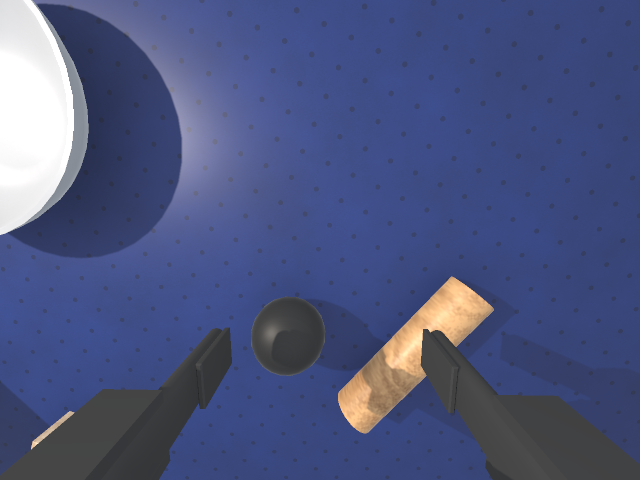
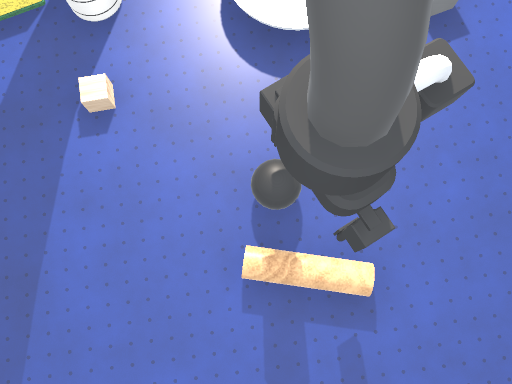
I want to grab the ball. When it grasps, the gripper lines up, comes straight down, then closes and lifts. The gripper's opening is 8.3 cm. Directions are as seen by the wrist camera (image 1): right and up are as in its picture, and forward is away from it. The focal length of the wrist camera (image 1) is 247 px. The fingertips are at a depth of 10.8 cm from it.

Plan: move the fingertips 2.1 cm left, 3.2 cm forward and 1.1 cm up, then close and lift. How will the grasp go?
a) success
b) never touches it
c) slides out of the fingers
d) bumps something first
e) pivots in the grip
c

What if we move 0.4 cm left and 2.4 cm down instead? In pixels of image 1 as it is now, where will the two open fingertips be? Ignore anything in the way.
(222, 399) and (412, 402)

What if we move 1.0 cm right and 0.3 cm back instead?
(251, 348) and (448, 350)

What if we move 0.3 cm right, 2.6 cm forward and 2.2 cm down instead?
(253, 365) and (405, 367)

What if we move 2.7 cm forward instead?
(248, 324) and (401, 325)

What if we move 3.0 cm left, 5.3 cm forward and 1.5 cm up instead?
(213, 288) and (340, 289)

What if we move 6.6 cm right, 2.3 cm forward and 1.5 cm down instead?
(370, 355) and (529, 357)
